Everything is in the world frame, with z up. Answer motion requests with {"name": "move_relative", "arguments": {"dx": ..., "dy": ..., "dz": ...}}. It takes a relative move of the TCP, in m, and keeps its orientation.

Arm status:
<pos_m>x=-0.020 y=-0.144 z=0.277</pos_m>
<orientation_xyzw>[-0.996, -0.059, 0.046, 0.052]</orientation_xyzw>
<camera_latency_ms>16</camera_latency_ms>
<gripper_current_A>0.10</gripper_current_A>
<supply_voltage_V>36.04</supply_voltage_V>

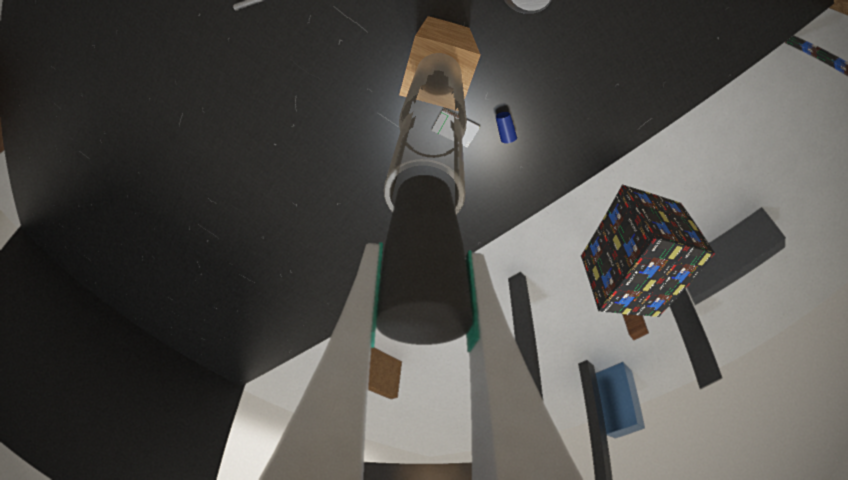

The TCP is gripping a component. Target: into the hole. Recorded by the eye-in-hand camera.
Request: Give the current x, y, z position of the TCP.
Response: x=-0.020 y=-0.144 z=0.277
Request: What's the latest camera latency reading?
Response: 16 ms
